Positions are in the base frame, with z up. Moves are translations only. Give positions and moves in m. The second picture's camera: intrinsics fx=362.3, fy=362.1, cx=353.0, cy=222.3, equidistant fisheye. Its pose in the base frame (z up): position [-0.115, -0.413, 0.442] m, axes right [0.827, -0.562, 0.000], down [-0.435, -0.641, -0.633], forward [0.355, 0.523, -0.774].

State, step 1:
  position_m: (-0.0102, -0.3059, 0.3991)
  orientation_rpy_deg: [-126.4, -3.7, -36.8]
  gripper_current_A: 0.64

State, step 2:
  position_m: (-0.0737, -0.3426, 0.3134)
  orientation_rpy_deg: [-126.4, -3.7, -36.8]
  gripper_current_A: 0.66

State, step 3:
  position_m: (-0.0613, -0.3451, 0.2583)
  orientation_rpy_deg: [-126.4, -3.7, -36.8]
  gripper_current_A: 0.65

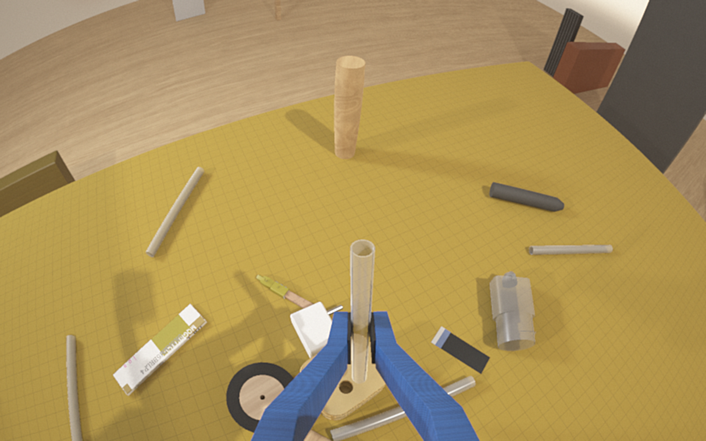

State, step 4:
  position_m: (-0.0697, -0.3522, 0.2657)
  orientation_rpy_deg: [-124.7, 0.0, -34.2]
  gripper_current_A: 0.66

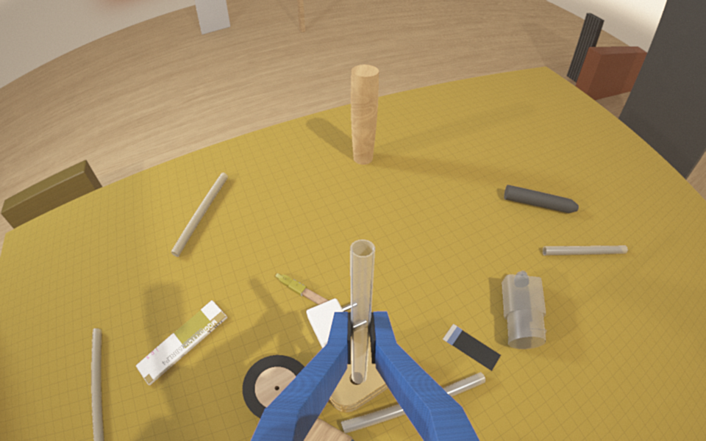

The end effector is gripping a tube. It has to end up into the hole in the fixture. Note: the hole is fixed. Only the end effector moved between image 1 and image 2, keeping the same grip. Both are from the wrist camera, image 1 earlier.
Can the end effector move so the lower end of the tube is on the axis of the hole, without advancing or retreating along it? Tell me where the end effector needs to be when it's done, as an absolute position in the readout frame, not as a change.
(-0.0675, -0.3460, 0.2657)
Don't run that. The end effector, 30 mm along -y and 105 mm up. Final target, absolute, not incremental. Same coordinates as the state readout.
(-0.0697, -0.3822, 0.3707)
